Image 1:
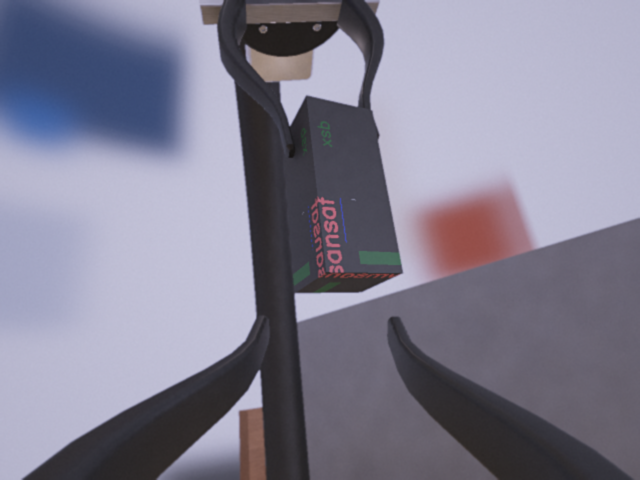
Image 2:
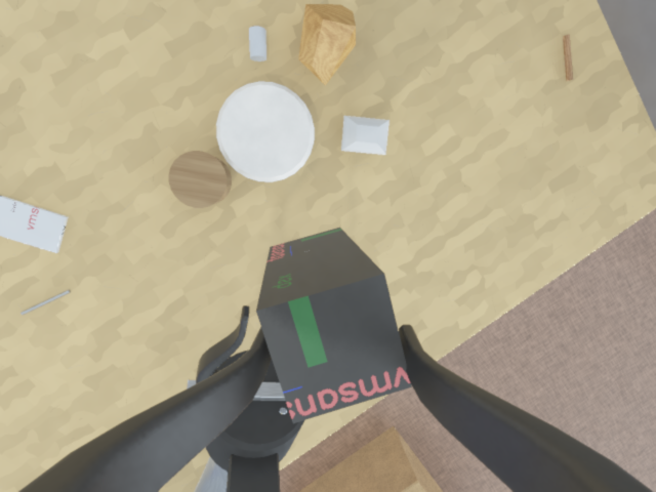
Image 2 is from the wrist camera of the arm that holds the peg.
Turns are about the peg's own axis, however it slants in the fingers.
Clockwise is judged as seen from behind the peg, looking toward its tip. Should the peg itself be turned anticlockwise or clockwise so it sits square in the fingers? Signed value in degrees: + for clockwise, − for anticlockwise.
15
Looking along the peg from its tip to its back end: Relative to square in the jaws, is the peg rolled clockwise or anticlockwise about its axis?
Clockwise
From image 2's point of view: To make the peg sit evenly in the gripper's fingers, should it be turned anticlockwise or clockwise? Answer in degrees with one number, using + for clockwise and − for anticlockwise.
15
